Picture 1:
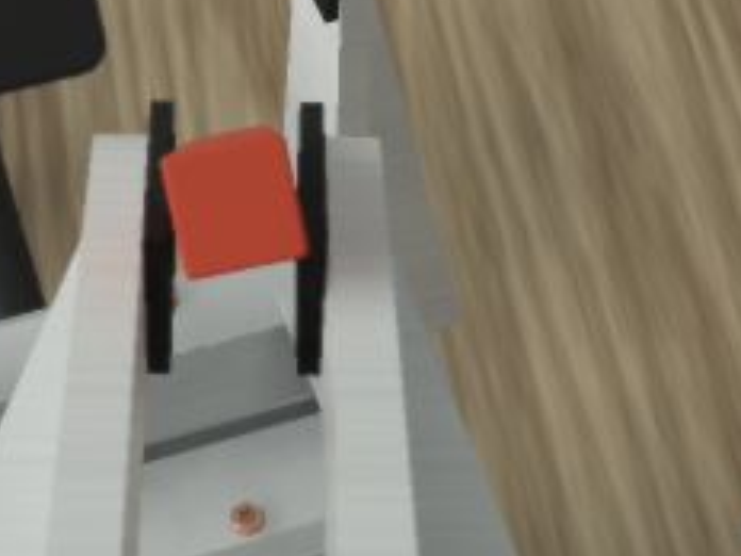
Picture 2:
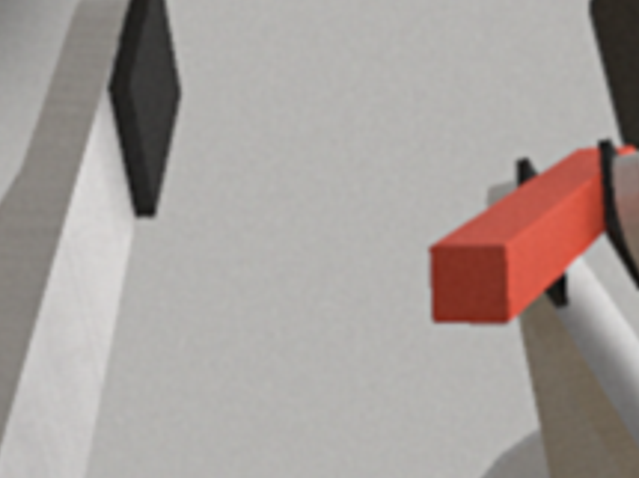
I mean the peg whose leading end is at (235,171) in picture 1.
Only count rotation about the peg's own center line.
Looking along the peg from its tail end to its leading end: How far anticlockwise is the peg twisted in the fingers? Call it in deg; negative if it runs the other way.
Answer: 12
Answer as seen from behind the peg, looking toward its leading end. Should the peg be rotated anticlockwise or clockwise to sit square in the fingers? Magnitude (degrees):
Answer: 12° clockwise
